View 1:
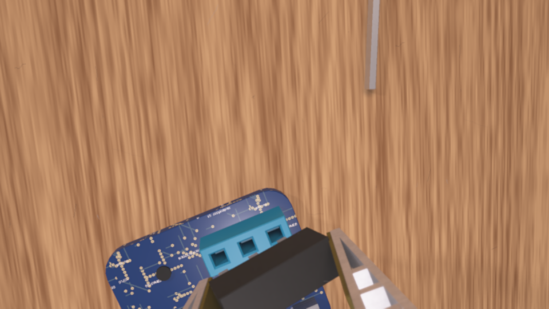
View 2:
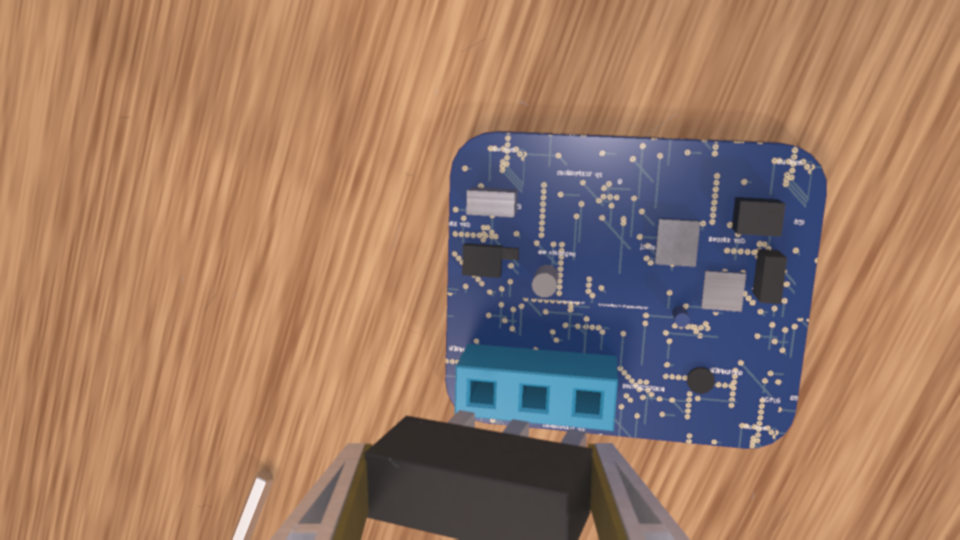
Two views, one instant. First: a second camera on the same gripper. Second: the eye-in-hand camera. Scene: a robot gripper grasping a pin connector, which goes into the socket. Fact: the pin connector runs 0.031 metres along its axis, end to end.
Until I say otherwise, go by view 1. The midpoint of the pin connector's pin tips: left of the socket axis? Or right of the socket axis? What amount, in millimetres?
1.3 mm right

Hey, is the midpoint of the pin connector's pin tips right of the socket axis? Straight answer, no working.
yes

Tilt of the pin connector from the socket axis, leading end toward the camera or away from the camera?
away

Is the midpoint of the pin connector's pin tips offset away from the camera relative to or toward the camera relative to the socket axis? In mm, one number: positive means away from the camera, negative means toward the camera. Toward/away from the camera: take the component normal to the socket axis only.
-0.6

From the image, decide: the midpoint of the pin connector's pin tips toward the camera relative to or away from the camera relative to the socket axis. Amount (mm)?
0.6 mm toward

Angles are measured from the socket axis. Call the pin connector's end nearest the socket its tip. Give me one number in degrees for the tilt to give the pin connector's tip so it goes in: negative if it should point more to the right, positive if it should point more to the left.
-12°

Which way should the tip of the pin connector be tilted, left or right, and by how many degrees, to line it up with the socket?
Right, 12 degrees

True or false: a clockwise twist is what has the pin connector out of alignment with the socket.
False

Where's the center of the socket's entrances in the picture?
(247, 246)

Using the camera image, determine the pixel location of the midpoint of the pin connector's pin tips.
(254, 258)

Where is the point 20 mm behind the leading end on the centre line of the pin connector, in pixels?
(272, 274)

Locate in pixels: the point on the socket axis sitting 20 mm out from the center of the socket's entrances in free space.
(252, 266)

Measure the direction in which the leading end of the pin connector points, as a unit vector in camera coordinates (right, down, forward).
[-0.33, -0.02, 0.94]

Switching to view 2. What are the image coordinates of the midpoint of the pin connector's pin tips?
(520, 428)

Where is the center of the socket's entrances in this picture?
(533, 398)

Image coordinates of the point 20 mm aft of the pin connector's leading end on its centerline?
(485, 475)

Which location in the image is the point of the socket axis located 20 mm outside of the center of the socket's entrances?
(525, 438)

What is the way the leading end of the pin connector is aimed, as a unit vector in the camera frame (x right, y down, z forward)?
[0.37, -0.24, 0.90]

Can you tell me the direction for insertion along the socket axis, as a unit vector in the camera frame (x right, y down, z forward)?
[0.16, -0.23, 0.96]

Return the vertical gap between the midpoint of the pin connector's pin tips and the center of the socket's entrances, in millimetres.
14.9

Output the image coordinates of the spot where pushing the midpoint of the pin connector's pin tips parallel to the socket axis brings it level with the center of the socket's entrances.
(527, 399)

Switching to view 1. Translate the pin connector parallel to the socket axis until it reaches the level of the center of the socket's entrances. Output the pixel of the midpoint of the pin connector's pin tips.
(250, 244)

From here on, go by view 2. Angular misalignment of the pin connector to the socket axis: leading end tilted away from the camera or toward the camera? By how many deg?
4° toward
